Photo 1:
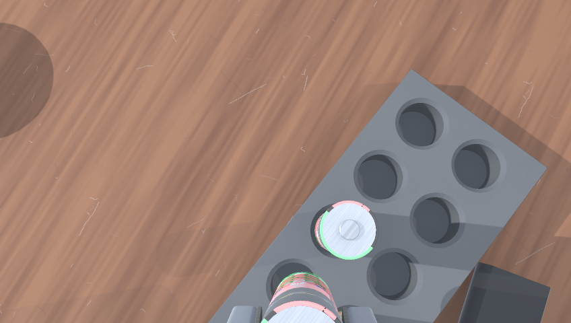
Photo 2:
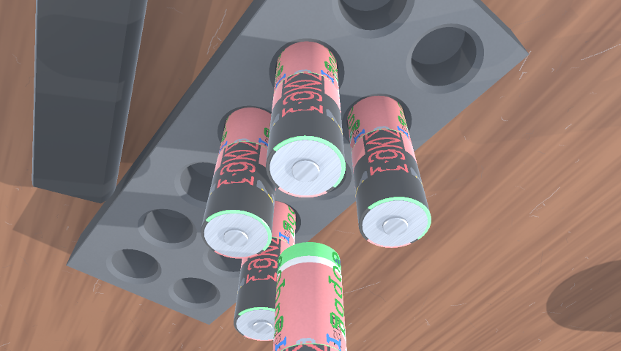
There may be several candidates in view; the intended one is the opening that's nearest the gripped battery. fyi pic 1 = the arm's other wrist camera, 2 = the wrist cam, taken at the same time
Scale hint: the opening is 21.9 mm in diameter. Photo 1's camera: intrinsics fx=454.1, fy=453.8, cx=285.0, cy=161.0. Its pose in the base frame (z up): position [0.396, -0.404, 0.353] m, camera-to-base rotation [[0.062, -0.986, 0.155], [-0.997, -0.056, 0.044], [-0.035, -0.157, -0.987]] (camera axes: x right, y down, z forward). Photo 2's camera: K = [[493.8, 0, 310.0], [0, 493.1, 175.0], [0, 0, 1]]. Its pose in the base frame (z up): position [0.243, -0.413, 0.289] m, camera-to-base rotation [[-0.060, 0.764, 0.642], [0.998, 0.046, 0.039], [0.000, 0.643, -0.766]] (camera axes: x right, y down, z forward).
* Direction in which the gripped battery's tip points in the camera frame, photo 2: [-0.01, -0.64, 0.77]
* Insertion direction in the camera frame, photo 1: [0.04, 0.16, 0.99]
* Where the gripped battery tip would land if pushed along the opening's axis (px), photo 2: [309, 177]
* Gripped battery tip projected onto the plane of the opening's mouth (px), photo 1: [302, 286]
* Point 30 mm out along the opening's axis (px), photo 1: [292, 295]
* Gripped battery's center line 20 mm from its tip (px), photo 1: [302, 310]
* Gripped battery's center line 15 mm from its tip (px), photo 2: [309, 299]
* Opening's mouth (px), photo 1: [293, 286]
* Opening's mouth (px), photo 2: [319, 177]
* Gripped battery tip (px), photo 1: [303, 300]
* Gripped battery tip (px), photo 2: [309, 262]
